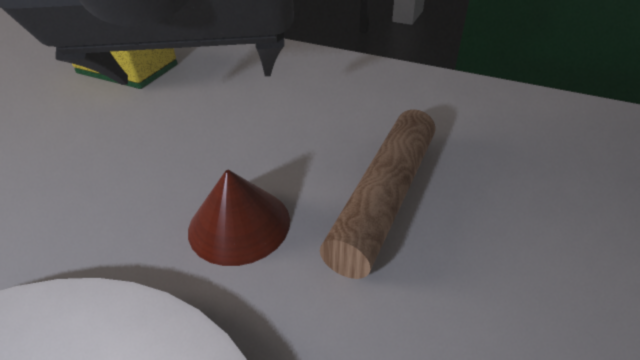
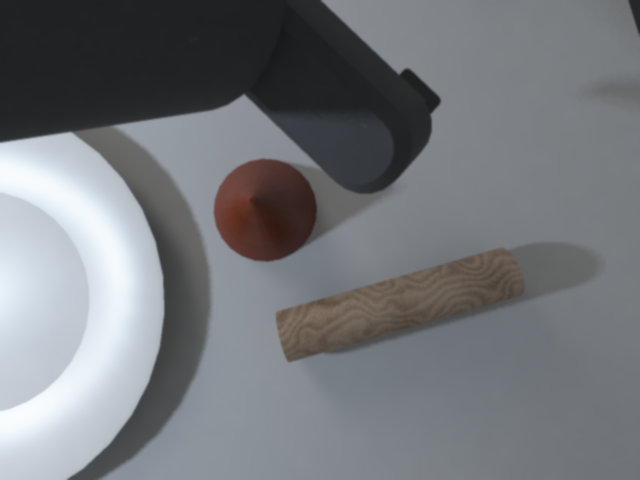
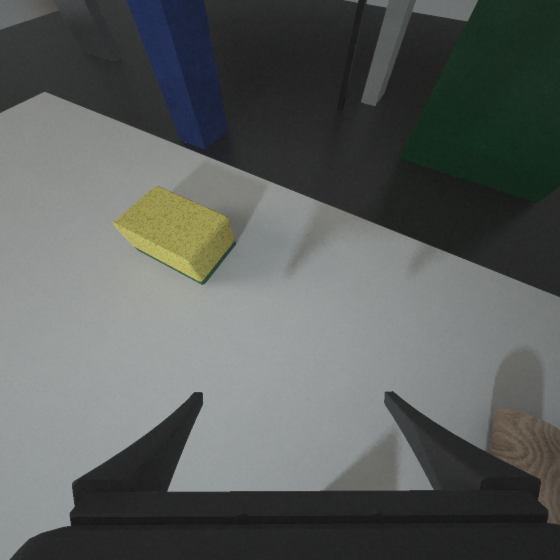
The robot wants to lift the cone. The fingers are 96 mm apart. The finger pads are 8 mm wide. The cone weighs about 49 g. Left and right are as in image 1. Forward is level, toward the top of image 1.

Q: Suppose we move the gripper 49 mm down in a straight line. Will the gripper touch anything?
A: No.
